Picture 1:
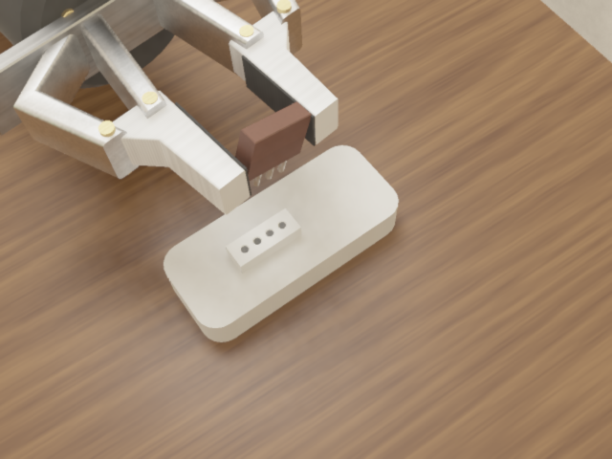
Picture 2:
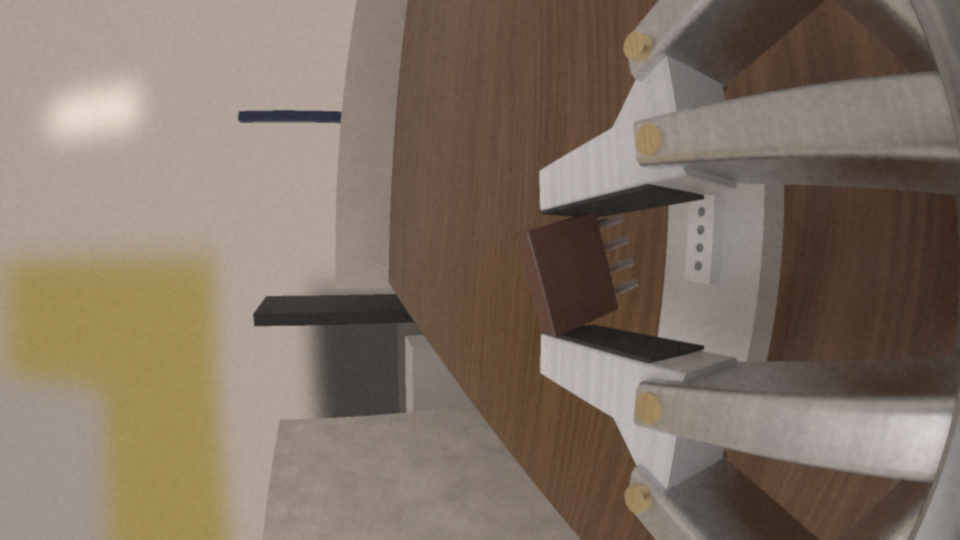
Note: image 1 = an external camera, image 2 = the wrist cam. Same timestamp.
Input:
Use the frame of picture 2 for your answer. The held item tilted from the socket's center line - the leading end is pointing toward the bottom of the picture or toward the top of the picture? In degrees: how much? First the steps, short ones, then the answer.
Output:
Leading end at (628,250)
20 mm back along its center line: (557,277)
If it were straight, that would be at (555,248)
The difference has a component of 28.6 px toward the bottom of the picture
At about 4.96 px/mm, that's 28.6 / 4.96 = 5.8 mm
Its tail end leans asin(5.8 / 20) = 17° that way, so its leading end points toward the top of the picture
Final answer: Up, 17°
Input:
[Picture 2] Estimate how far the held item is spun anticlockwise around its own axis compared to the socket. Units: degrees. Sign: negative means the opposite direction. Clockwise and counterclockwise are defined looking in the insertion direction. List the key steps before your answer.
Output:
Across its leading end, its midline runs from (619,214) to (636,285)
Matched to the socket, that would run from (622,213) to (633,285)
So it's rolled about 7° anticlockwise
Final answer: 7
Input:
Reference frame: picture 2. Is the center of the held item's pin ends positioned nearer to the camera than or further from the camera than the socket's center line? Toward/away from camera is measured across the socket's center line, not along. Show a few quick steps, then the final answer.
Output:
Picture 2: leading end at (628,250), socket at (699,238)
Picture 1: leading end at (262,180), socket at (263,236)
Let g be the gap along the axis, d the offset away from picture 2's camera, and s the offset downward in picture 2
s ≈ 3.9 mm
In picture 2 it looks 16.3 mm out along the axis: 0.59 g + 0.81 d - 0.02 s = 16.3
In picture 1 it looks 16.8 mm out along the axis: 0.46 g - 0.79 d + 0.4 s = 16.8
Solving: g = 30.1 mm, d = -1.7 mm
Final answer: Nearer
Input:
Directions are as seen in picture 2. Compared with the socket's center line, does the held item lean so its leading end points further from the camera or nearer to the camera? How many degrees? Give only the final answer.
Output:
Nearer, 1°
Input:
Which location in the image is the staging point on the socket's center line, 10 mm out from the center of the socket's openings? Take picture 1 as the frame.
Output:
(260,222)
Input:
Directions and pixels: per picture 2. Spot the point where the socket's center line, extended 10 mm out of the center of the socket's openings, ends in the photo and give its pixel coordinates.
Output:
(678,237)
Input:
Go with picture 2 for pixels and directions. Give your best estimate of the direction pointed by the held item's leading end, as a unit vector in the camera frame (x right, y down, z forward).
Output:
[0.91, -0.29, 0.30]
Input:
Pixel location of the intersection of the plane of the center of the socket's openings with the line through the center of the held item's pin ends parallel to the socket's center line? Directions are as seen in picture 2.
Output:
(703,252)
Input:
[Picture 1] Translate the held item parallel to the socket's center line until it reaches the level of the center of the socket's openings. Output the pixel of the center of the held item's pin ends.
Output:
(269,227)
